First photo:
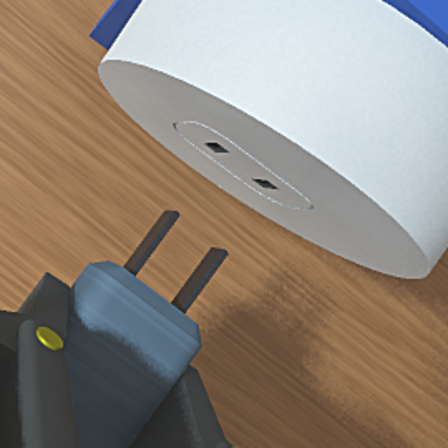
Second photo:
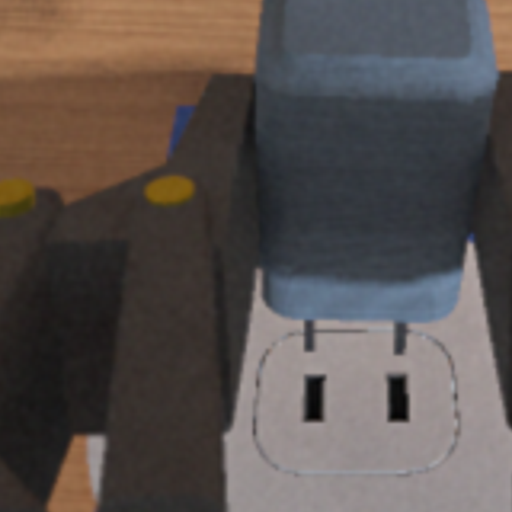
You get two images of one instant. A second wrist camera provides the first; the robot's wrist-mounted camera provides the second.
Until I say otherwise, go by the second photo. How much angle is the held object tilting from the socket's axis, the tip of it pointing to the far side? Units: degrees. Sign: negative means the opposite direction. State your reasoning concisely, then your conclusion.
If it were straight, the held object would be seen about 37° from end-on
It's seen about 32° from end-on
Its back end leans 37 - 32 = 5° to the near side, so its tip points to the far side
Answer: +5

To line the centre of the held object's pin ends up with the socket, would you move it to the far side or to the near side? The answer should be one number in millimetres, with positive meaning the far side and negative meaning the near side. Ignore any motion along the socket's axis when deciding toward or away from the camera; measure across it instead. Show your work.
The second photo: tip at [354, 334], socket at [355, 397]
The first photo: tip at [197, 230], socket at [240, 166]
Let g be the gap along the axis, d the offset away from the second photo's camera, and s the offset to the right in the second photo
s ≈ 0.0 mm
In the second photo it looks 8.3 mm out along the axis: 0.55 g + 0.83 d = 8.3
In the first photo it looks 15.2 mm out along the axis: 0.98 g + 0.18 d - 0.06 s = 15.2
Solving: g = 15.6 mm, d = -0.3 mm
Answer: +0.3

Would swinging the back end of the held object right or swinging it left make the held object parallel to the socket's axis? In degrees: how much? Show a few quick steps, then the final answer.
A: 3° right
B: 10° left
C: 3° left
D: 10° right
Tip at [354, 334]
50 mm back along its center line: [371, 87]
If it were straight, that would be at [347, 64]
The difference has a component of 23.5 px right
At about 8.69 px/mm, that's 23.5 / 8.69 = 2.7 mm
Its back end leans asin(2.7 / 50) = 3° that way, so its tip points left
Answer: C

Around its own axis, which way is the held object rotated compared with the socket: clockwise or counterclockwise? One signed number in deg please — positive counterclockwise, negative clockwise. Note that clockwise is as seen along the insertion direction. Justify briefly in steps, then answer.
Across its tip, its midline runs from [304, 333] to [403, 336]
Matched to the socket, that would run from [304, 333] to [403, 336]
So it's rolled about 0°
Answer: 0

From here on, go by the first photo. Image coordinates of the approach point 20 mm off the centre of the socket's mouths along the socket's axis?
[184, 248]

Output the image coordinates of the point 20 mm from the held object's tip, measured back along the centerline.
[138, 310]

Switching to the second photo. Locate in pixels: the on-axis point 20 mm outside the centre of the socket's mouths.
[353, 312]

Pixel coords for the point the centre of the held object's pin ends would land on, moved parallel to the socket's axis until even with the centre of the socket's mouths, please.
[355, 399]

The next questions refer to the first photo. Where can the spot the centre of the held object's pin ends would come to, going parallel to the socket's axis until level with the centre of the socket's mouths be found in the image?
[241, 166]
